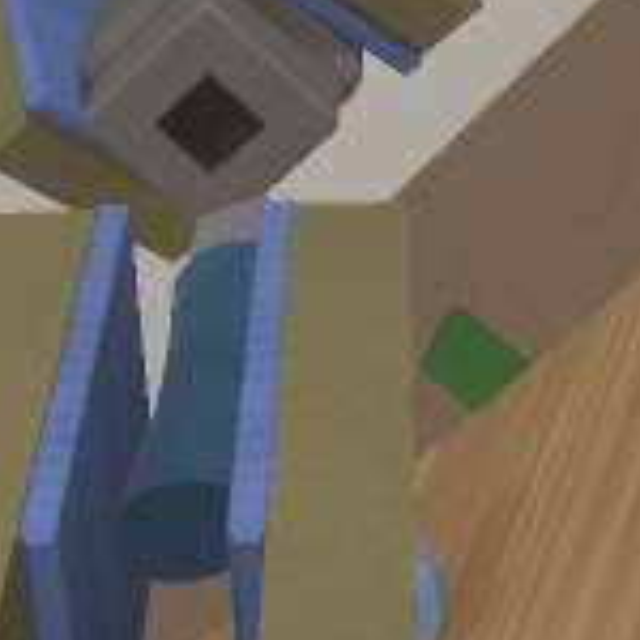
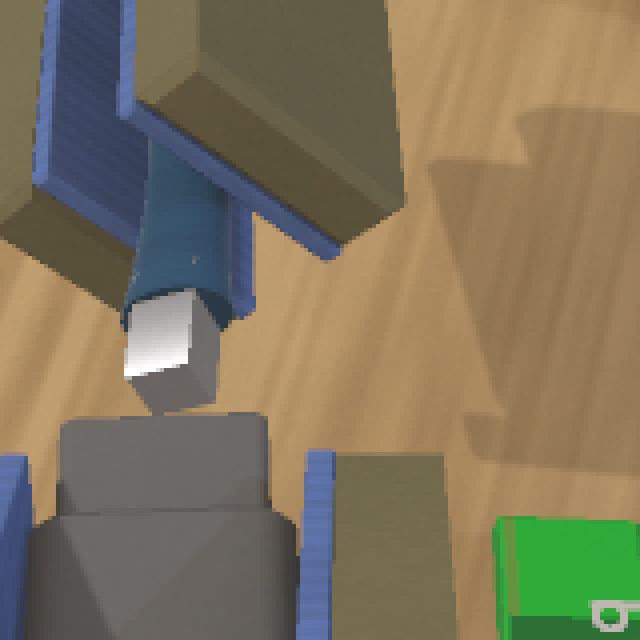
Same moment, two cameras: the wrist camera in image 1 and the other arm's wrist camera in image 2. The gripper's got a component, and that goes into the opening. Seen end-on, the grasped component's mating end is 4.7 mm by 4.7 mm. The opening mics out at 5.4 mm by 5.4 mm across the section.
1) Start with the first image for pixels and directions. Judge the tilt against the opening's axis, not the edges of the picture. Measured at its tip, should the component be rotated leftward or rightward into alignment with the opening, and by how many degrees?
Leftward, 2.7°

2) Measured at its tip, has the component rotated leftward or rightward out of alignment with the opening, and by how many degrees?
Rightward, 2.7°

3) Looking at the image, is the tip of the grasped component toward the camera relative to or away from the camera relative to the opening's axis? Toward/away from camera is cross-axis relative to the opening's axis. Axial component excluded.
away

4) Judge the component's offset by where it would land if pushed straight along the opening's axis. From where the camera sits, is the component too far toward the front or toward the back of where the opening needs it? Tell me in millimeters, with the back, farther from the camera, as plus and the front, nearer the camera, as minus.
+2 mm

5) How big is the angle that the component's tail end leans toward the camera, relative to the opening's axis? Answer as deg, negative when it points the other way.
-2.6

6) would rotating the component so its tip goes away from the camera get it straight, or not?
yes

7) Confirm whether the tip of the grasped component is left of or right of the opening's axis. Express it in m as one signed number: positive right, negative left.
0.004

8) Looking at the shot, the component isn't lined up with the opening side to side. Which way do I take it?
Left

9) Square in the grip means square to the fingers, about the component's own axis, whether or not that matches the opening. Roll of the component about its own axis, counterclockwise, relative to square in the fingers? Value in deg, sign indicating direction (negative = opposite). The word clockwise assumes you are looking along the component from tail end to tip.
21.7

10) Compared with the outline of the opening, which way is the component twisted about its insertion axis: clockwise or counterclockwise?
It's twisted clockwise.

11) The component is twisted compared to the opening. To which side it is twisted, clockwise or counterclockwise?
Clockwise
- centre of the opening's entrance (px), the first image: (210, 124)
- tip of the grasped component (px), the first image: (248, 234)
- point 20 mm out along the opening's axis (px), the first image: (185, 264)
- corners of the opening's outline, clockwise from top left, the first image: (153, 124), (208, 72), (266, 124), (211, 175)
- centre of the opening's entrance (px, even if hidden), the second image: (168, 475)
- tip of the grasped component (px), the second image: (170, 390)
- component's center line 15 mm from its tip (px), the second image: (184, 231)
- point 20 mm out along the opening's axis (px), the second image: (170, 247)
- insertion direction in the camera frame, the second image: [0.05, 0.84, -0.54]
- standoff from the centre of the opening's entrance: 0.011 m
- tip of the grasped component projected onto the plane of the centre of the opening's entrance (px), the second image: (169, 515)
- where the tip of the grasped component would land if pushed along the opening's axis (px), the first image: (257, 162)
